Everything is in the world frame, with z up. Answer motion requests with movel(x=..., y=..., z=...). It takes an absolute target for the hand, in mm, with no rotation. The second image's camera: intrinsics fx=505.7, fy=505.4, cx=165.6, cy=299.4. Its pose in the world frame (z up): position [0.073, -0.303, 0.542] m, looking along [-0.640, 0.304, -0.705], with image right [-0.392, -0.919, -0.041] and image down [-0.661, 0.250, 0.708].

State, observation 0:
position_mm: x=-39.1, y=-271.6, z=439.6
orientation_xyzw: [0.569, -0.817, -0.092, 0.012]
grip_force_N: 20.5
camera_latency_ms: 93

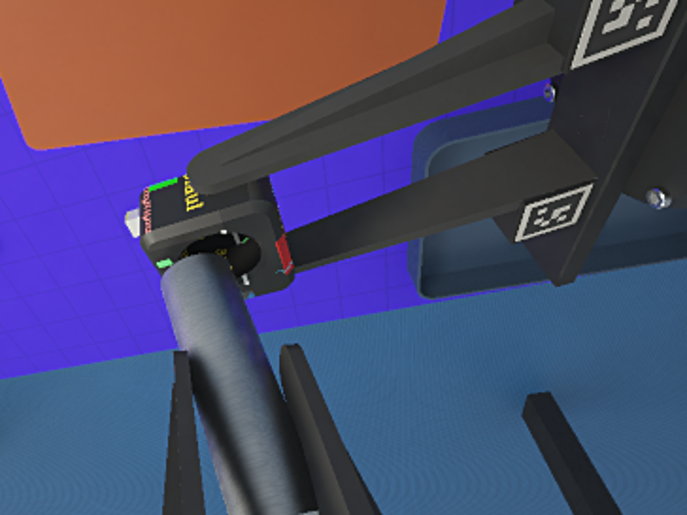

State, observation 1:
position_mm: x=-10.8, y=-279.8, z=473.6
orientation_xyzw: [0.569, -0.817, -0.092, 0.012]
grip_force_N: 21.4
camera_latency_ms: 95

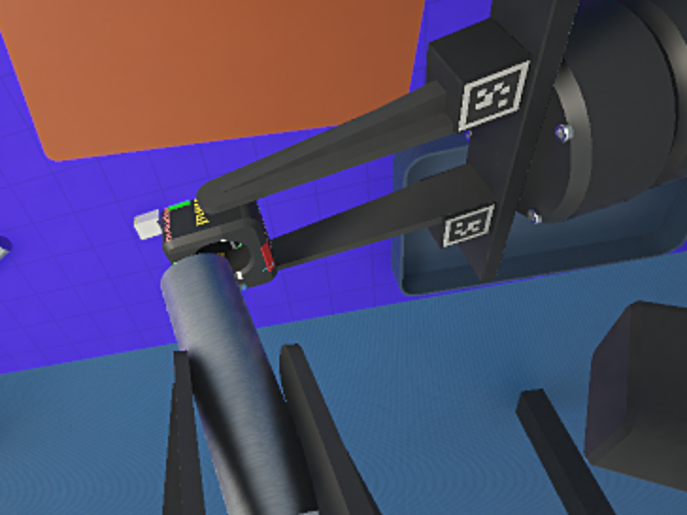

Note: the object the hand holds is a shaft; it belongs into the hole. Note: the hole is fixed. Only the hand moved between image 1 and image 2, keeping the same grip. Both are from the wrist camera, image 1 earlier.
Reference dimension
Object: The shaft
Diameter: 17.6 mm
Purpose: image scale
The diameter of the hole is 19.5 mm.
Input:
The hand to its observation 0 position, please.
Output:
movel(x=-39.1, y=-271.6, z=439.6)
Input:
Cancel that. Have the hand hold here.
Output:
movel(x=-10.8, y=-279.8, z=473.6)
